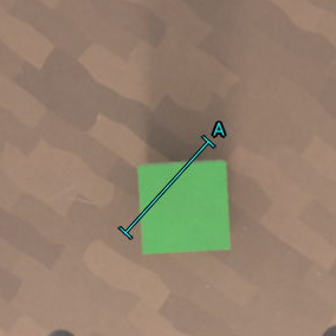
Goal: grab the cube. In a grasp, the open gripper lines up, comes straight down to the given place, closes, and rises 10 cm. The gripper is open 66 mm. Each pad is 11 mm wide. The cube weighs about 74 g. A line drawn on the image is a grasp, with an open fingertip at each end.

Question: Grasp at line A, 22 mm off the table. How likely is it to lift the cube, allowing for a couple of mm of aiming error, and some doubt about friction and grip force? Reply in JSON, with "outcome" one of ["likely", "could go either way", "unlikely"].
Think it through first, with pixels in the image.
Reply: Open fingertips: (125, 232) and (208, 141)
Way in: clear.
The fingers overlap it by 21 mm from their tips.
They meet a corner or a slope.
That's too steep for friction to hold.
Answer: {"outcome": "unlikely"}
